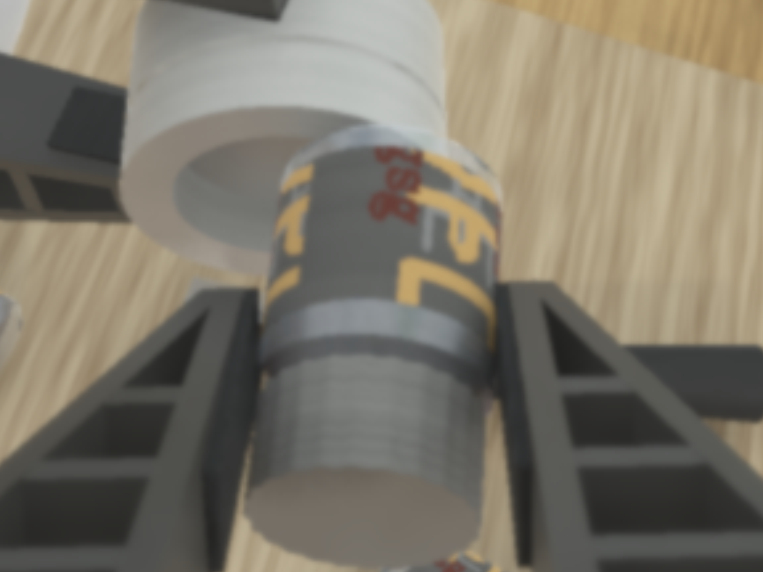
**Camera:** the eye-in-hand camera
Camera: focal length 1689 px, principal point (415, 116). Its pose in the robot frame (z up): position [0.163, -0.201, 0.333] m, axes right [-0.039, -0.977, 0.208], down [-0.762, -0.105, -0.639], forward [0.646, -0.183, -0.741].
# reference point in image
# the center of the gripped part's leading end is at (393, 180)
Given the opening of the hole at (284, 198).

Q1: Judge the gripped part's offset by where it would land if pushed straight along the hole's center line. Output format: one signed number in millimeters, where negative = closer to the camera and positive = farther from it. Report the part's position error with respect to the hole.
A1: -9
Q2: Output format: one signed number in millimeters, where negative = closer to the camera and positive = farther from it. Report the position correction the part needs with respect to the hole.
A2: 9
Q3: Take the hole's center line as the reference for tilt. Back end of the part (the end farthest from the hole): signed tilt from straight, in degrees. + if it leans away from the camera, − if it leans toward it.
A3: -3.7°
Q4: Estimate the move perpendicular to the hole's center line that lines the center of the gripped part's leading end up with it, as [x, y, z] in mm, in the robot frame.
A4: [1.2, 11.0, -10.5]
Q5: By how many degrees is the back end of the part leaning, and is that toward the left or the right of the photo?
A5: 4.9°, toward the left.
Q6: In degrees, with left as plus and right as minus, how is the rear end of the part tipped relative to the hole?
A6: +4.9°
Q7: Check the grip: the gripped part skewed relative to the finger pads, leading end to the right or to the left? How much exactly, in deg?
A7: Right, 4.7 degrees
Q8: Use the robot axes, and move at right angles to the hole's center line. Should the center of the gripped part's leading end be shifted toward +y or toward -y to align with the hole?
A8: +y
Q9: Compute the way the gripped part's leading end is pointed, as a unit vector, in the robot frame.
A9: [0.99, -0.10, 0.06]
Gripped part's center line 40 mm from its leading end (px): (363, 503)
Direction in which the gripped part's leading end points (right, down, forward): [0.07, -0.79, 0.62]
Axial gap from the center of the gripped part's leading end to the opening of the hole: 3 mm
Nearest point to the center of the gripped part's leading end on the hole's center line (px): (284, 218)
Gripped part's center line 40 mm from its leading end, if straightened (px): (396, 515)
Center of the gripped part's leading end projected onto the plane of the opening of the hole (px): (393, 160)
